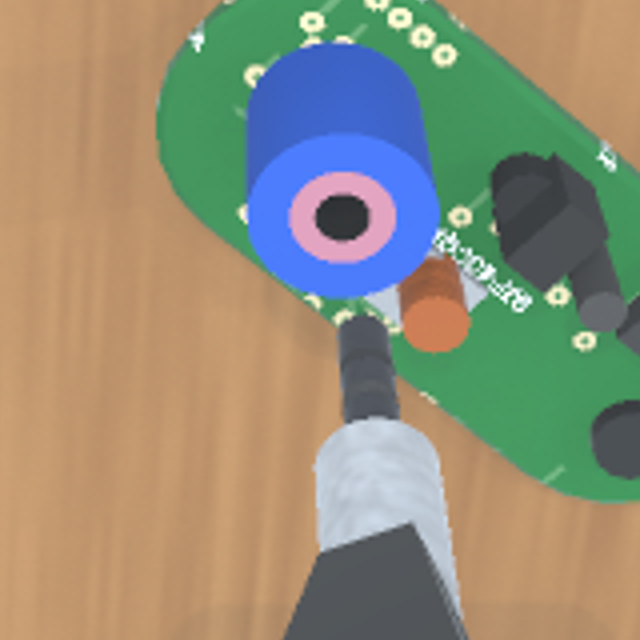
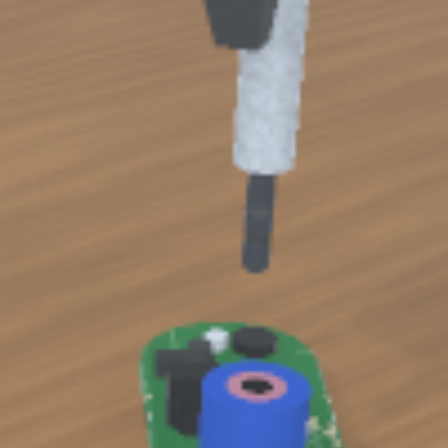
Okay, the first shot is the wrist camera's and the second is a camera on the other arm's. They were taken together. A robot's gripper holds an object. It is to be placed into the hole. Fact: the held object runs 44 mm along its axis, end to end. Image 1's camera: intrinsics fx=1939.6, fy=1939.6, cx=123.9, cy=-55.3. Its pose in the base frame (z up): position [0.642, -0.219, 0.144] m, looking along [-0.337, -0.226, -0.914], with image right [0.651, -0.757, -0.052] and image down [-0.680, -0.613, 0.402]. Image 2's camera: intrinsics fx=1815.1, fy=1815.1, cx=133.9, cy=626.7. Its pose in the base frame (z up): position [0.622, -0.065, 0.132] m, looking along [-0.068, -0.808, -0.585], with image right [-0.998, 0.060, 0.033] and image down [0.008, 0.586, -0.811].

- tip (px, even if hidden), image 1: (362,331)
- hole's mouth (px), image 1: (342,217)
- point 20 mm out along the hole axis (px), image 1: (358,380)
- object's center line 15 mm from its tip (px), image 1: (378,479)
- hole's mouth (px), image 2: (256,386)
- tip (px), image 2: (254,269)
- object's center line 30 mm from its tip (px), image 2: (273,30)
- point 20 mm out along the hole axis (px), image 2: (268,244)
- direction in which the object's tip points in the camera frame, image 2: [-0.03, 0.81, 0.58]
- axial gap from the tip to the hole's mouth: 17.1 mm
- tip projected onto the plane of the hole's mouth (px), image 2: (245,389)
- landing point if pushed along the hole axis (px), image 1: (349,197)
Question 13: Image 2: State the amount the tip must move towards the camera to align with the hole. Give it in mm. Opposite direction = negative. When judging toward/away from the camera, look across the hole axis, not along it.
-1.1
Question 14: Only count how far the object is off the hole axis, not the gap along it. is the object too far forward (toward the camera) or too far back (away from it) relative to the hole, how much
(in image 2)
too far forward, 1.1 mm
